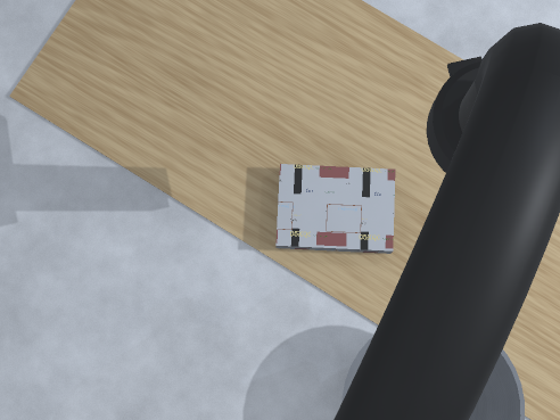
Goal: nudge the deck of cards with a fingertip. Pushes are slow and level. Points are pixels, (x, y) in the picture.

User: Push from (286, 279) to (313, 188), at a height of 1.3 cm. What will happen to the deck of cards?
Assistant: It slides, and turns clockwise by about 50° (seen from above).
